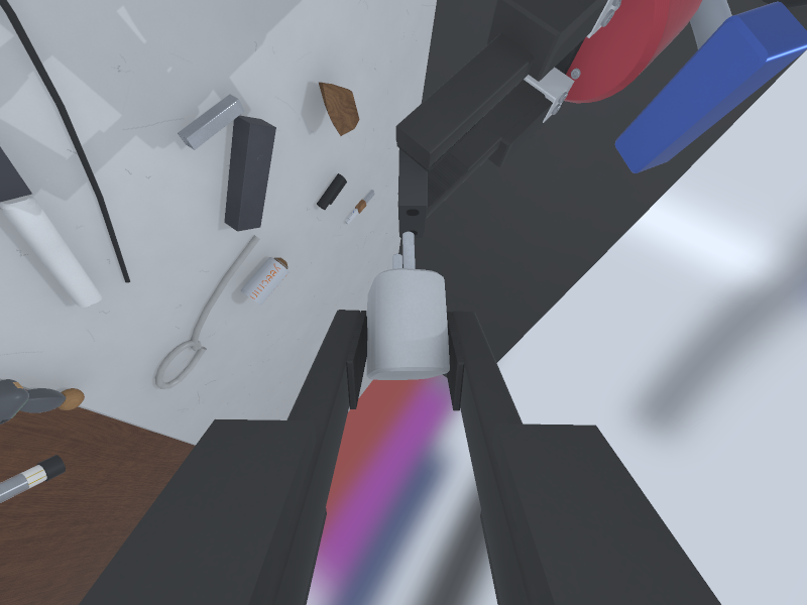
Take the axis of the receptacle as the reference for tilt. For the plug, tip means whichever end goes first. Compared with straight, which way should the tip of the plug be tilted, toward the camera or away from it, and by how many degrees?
Toward the camera, 5°
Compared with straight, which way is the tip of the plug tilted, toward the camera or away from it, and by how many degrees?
Away from the camera, 5°
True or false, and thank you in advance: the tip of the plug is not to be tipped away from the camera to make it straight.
True
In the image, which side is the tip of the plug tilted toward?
Left
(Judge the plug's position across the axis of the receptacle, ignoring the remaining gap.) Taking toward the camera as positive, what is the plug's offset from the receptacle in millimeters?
5.2 mm
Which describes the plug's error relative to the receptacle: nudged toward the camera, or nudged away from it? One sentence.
It's nudged toward the camera.
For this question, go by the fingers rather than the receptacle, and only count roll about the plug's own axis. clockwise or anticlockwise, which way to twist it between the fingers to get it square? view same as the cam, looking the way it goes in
anticlockwise
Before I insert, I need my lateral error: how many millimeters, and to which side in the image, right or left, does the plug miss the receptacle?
4.0 mm, left
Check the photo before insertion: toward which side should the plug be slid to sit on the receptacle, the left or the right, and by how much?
The right, 4.0 mm
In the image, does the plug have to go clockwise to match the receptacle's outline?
No.
